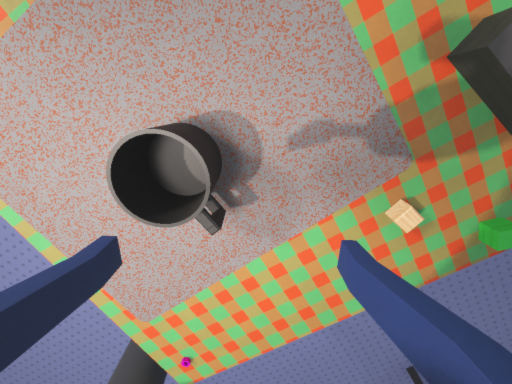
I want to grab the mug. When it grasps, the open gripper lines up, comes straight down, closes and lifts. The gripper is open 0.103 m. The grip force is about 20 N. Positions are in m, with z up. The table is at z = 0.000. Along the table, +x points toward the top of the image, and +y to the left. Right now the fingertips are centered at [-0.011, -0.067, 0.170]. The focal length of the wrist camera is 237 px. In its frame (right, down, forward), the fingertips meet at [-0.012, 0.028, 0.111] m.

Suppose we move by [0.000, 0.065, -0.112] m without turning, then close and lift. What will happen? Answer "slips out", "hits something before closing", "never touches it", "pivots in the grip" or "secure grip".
secure grip

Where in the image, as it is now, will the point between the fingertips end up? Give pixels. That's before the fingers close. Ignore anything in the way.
[171, 181]

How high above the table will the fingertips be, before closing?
0.059 m

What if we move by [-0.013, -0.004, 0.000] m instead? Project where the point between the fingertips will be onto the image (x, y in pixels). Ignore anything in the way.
[238, 274]
